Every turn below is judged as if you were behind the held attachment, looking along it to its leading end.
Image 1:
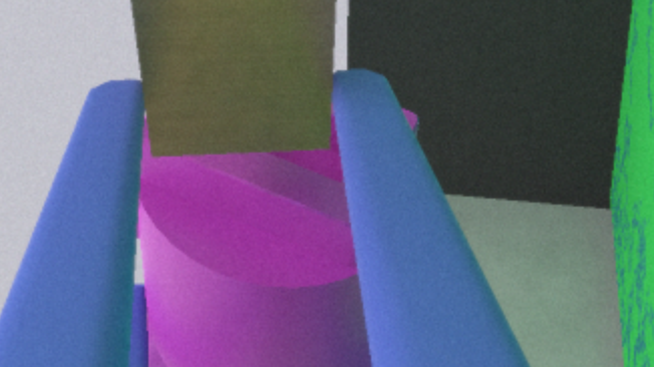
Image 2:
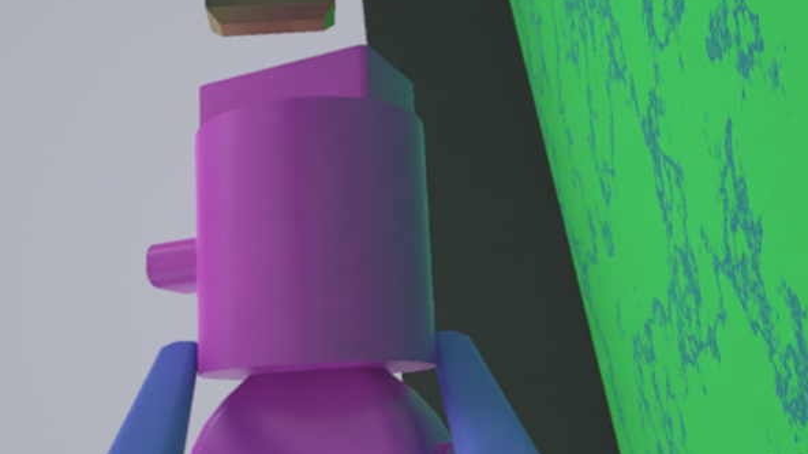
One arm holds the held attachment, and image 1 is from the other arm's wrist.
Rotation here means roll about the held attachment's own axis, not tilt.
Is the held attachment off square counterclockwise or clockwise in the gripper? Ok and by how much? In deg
Counterclockwise, 29°
